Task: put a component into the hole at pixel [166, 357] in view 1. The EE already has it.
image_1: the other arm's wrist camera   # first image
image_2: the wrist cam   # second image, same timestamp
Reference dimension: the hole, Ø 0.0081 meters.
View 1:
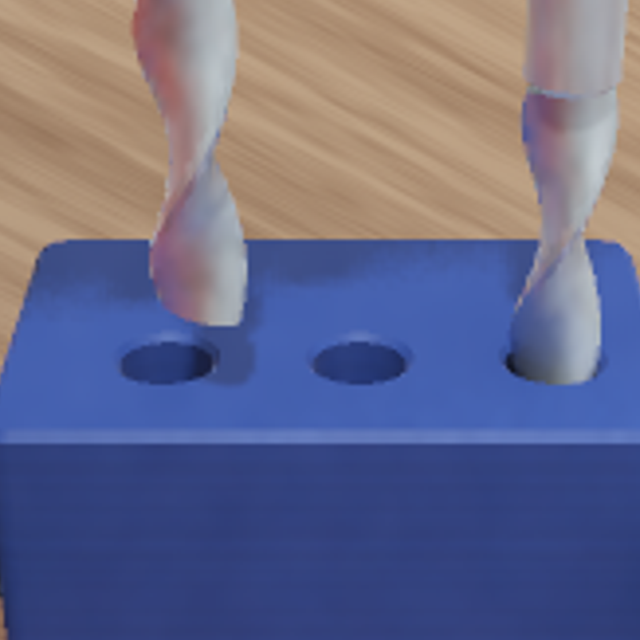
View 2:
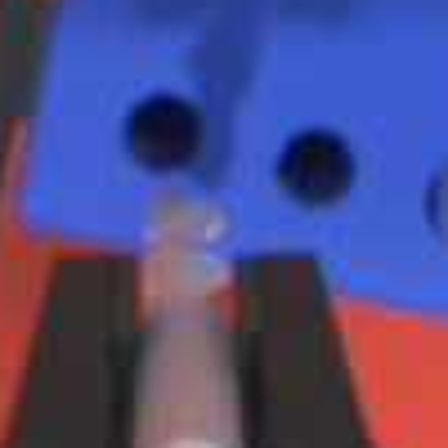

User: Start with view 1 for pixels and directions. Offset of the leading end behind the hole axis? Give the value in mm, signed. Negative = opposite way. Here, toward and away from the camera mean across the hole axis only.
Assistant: -6

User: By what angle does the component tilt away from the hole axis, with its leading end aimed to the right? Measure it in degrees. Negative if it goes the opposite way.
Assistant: 1

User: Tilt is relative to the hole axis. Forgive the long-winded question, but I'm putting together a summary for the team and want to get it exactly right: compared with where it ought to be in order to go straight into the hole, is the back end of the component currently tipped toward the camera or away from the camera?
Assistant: Toward

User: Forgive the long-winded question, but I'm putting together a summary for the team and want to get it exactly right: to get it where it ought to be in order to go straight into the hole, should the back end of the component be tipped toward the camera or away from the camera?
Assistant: Away

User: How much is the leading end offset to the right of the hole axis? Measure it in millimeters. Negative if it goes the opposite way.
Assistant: 3

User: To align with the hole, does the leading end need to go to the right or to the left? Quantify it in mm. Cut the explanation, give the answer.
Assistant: left, 3 mm
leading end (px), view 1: (200,310)
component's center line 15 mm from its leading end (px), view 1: (190,139)
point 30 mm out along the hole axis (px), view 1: (148,15)
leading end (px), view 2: (185,210)
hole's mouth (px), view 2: (163,133)
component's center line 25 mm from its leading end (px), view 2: (185,275)
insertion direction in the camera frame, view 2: [-0.01, -0.24, 0.97]
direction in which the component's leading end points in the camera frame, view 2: [0.02, -0.29, 0.96]
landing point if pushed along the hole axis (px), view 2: (183,197)
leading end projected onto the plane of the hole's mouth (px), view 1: (203,393)

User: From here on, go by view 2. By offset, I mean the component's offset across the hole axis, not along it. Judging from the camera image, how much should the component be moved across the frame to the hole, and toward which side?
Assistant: 2 mm toward the left

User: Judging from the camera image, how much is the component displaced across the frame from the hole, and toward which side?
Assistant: 2 mm toward the right
